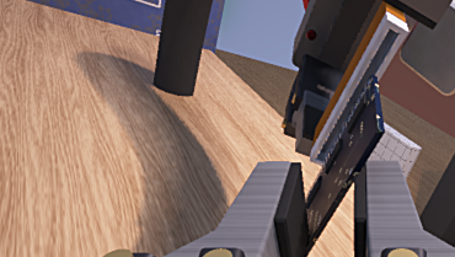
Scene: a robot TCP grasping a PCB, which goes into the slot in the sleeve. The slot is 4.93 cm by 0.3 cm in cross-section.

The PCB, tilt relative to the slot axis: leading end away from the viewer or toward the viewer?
away

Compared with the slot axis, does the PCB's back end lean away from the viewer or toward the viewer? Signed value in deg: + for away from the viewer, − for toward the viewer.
-7

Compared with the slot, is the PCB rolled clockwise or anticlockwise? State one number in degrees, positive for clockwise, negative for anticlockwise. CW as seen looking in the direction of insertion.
0

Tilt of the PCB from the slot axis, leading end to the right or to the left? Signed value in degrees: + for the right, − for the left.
0

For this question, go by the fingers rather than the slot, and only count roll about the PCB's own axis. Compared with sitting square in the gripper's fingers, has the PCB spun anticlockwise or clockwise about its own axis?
clockwise

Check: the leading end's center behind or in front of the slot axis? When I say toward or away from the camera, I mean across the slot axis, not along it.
behind

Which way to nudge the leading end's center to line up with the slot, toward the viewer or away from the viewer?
toward

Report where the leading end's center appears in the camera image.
(337, 143)

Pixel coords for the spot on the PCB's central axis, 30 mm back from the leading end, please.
(331, 197)

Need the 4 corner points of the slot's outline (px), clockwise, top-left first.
(389, 28), (399, 34), (323, 162), (315, 159)

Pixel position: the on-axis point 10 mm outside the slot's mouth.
(351, 121)

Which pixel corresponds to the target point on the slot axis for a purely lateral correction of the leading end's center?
(351, 116)

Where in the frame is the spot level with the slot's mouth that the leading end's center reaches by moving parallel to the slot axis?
(338, 131)
